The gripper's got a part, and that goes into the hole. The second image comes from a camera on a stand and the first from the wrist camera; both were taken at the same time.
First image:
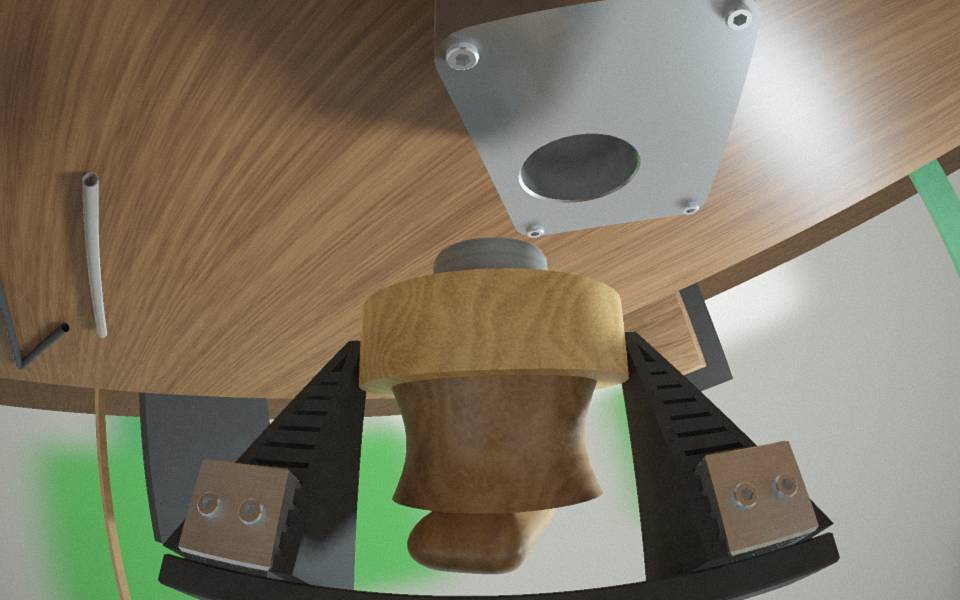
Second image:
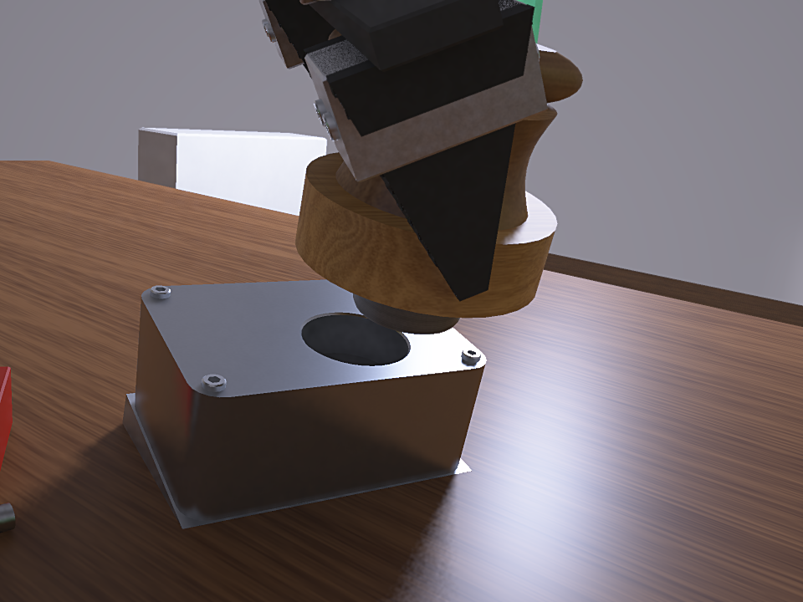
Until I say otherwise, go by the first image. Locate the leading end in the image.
(489, 260)

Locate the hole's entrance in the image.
(580, 172)

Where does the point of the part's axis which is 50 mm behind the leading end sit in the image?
(496, 479)

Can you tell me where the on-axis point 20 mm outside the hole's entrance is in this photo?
(593, 243)

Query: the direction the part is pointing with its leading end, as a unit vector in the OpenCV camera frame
[-0.03, -0.95, 0.32]

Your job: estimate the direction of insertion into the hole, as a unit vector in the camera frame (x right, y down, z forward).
[-0.06, -0.95, 0.32]

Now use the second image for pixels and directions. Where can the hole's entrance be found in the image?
(355, 337)

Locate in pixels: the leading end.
(405, 308)

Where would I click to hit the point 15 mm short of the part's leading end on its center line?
(418, 252)

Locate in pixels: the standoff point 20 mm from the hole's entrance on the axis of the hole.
(367, 272)

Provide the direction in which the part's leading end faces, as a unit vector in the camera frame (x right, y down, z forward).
[-0.20, 0.88, 0.42]

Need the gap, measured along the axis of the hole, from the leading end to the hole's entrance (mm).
21.3 mm

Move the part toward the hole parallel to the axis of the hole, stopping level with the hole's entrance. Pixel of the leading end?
(390, 383)

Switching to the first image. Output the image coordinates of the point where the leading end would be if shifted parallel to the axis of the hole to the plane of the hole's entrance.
(484, 184)

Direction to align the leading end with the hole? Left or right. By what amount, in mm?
Right, 24.7 mm

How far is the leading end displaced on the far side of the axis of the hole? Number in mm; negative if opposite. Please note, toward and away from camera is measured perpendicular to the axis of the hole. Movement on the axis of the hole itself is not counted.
0.1

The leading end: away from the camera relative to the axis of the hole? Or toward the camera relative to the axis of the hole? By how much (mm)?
Away, 0.1 mm

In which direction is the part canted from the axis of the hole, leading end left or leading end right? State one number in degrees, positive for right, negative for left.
2

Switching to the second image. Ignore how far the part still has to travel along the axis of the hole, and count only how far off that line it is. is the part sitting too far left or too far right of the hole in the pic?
too far right

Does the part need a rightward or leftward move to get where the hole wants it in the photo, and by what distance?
Leftward, 11.4 mm
